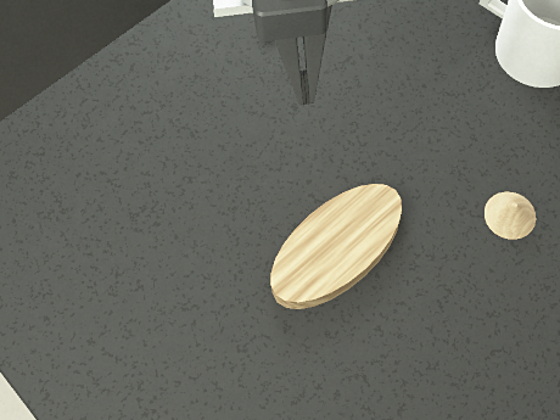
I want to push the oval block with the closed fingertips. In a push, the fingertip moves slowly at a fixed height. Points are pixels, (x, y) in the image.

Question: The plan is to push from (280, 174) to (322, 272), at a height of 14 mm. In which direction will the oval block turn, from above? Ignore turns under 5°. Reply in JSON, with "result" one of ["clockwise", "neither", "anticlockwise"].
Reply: {"result": "anticlockwise"}
